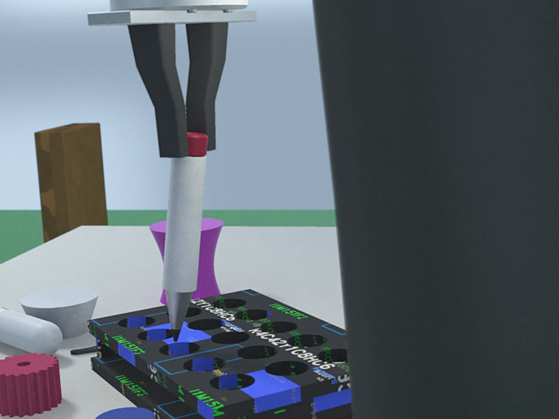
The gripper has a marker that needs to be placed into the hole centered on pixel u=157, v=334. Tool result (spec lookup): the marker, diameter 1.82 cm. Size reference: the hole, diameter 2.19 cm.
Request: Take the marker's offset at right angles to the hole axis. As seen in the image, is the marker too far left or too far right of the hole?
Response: Too far right
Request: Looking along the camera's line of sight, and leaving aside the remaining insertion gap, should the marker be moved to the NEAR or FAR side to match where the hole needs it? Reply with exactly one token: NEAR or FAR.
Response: FAR
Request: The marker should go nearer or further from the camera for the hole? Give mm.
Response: Further, 24.8 mm.
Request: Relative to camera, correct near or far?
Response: Far
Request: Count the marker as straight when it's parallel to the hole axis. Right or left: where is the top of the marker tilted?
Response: right
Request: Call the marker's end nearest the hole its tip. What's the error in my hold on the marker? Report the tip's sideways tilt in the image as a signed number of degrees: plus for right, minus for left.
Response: -8°
